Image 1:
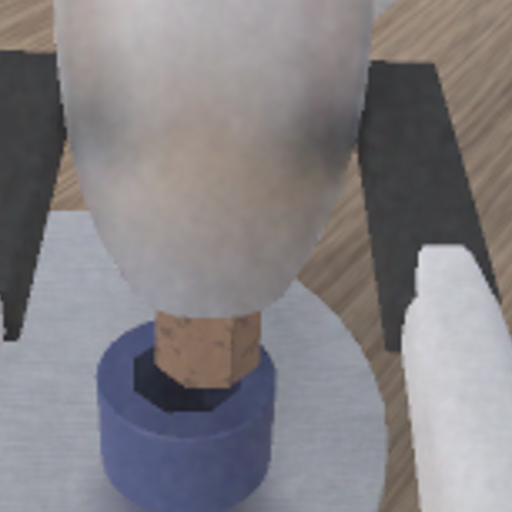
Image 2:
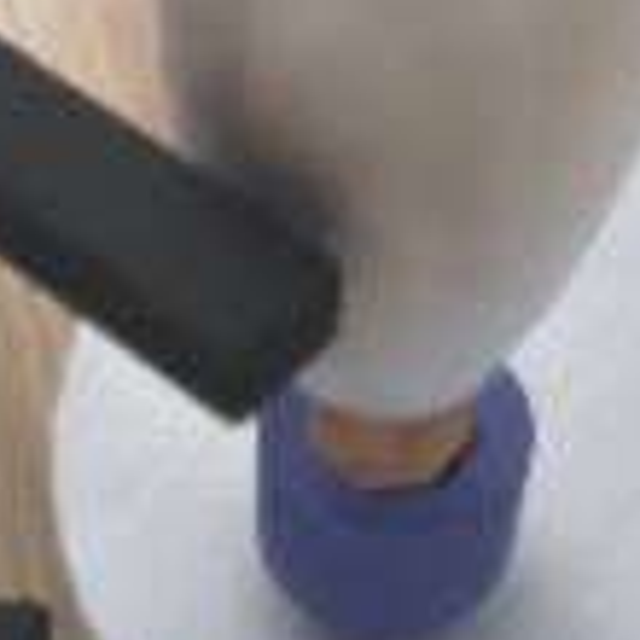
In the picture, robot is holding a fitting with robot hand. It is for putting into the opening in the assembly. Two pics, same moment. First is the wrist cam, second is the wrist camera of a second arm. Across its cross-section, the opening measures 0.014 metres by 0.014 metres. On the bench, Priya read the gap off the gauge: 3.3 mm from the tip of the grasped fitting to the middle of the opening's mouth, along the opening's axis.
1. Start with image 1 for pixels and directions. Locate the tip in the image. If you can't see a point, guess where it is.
(206, 353)

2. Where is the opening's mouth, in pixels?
(186, 373)

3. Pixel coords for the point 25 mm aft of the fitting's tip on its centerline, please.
(209, 204)

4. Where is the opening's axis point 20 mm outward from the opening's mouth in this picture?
(187, 260)

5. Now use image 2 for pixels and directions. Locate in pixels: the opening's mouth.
(396, 421)

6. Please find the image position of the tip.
(385, 422)

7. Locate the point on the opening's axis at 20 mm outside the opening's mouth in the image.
(412, 268)

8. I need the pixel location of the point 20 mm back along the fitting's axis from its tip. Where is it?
(400, 264)

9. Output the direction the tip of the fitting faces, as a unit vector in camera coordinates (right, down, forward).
[-0.08, 0.61, 0.79]

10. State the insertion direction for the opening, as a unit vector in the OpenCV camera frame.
[-0.08, 0.61, 0.79]

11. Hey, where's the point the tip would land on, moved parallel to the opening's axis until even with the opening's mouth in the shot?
(383, 444)

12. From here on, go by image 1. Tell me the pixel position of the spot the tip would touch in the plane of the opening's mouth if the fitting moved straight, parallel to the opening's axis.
(206, 371)

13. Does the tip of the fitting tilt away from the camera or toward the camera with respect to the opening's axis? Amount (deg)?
0°

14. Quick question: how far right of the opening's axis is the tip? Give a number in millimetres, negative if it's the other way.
2.6

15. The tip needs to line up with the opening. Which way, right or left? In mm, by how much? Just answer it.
left, 2.6 mm

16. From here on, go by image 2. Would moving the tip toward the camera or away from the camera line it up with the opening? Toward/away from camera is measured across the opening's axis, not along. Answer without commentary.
away

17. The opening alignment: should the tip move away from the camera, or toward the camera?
away
